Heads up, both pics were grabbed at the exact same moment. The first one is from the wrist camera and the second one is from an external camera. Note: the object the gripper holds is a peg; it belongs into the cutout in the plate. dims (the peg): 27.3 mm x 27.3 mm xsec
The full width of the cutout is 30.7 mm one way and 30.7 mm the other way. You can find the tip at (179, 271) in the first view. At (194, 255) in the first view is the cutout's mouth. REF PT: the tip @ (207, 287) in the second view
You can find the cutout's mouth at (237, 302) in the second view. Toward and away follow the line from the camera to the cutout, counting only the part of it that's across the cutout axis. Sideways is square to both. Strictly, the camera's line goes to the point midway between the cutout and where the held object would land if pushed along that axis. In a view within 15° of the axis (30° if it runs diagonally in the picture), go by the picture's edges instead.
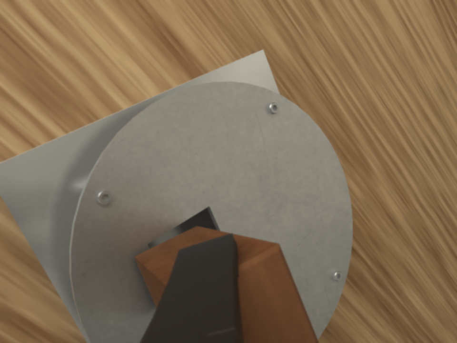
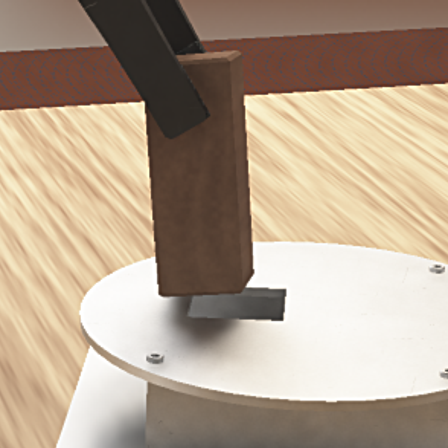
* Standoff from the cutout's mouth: 4.5 mm
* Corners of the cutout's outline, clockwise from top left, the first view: (147, 244), (209, 206), (236, 266), (179, 307)
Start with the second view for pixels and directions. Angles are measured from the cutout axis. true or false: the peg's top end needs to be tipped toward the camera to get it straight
true
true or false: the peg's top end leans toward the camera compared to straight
false
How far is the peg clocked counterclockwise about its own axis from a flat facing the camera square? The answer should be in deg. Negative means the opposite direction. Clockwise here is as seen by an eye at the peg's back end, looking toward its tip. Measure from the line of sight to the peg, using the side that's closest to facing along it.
-9.4
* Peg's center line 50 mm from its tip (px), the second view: (197, 131)
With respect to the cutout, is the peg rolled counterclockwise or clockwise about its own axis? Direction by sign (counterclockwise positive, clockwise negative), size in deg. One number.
-4.7
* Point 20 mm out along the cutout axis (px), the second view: (240, 243)
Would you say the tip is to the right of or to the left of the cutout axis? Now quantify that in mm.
Left, 10.1 mm
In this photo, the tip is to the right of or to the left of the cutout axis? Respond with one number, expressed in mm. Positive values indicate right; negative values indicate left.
-10.1
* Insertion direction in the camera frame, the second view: [0.01, 0.89, 0.46]
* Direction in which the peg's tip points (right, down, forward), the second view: [0.10, 0.95, 0.31]
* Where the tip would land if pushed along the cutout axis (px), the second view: (206, 300)
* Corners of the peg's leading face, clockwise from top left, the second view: (175, 282), (250, 278), (240, 293), (162, 297)
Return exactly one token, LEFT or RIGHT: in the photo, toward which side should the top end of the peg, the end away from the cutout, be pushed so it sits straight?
RIGHT
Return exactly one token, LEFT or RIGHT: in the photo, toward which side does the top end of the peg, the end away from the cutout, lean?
LEFT
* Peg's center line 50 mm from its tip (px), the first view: (222, 300)
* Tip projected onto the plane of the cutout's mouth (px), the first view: (174, 269)
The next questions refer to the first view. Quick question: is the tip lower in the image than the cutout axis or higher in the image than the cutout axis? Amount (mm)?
Lower, 8.4 mm
